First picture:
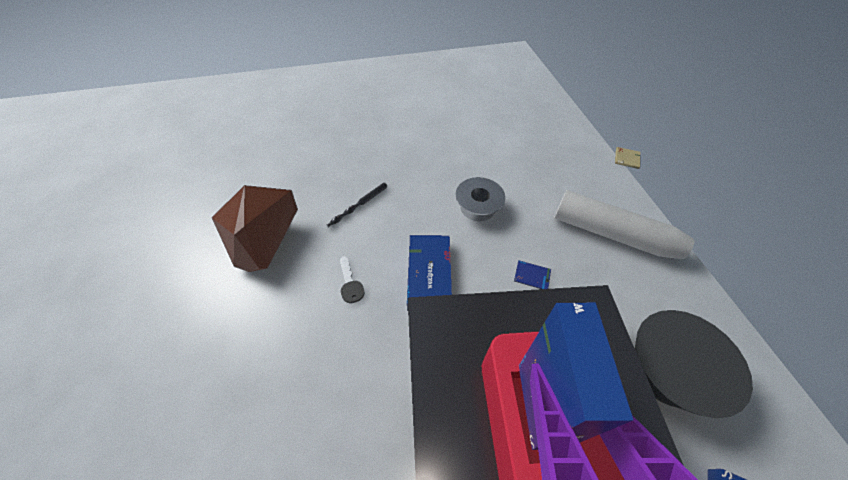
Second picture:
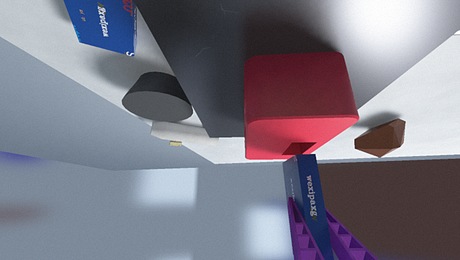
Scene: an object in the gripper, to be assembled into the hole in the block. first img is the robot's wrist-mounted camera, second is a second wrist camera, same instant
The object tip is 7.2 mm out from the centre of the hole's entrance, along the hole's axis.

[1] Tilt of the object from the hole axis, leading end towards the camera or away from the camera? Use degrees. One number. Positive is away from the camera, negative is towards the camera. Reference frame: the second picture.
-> -2

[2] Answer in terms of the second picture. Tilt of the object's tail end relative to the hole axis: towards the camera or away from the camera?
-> away

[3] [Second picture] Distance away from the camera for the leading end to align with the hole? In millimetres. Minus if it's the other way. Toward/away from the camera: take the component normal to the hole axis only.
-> -2.7

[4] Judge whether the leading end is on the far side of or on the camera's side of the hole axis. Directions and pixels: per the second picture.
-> far side

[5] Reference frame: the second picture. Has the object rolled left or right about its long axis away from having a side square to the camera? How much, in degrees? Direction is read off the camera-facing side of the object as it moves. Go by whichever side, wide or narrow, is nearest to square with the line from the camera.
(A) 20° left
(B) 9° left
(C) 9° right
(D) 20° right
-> D

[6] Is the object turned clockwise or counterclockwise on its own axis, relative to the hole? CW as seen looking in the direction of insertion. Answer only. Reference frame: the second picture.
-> clockwise
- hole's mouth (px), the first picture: [536, 413]
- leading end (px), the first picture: [539, 404]
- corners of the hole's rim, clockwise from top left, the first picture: [510, 371], [543, 369], [566, 461], [529, 464]
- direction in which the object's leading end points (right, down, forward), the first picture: [0.03, 0.60, 0.80]
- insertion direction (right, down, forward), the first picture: [0.00, 0.58, 0.81]
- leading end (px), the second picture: [296, 158]
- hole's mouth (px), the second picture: [297, 149]
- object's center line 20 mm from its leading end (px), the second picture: [300, 183]
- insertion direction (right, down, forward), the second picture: [0.00, -0.94, 0.34]
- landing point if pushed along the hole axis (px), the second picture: [295, 150]
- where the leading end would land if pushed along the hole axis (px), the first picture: [535, 407]

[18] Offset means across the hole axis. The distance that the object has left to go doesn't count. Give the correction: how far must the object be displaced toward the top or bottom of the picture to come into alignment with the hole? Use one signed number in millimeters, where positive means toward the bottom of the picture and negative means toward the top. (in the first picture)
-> +2.9 mm

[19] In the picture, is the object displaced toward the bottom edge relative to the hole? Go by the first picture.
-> No
